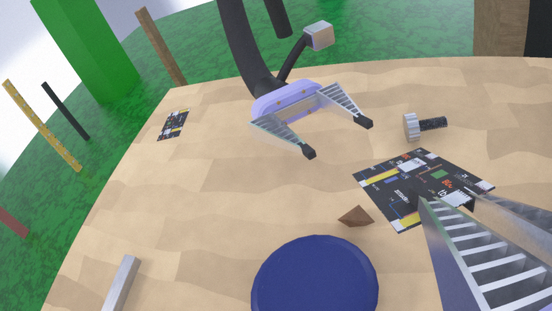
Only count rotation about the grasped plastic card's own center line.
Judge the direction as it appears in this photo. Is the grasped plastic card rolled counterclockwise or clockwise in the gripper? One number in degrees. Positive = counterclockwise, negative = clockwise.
17.4
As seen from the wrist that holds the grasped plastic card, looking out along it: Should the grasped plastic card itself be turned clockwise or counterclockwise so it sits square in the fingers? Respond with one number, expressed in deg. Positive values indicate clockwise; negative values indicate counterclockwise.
17.4
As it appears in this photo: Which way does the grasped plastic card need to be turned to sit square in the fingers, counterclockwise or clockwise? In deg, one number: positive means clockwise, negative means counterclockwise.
17.4
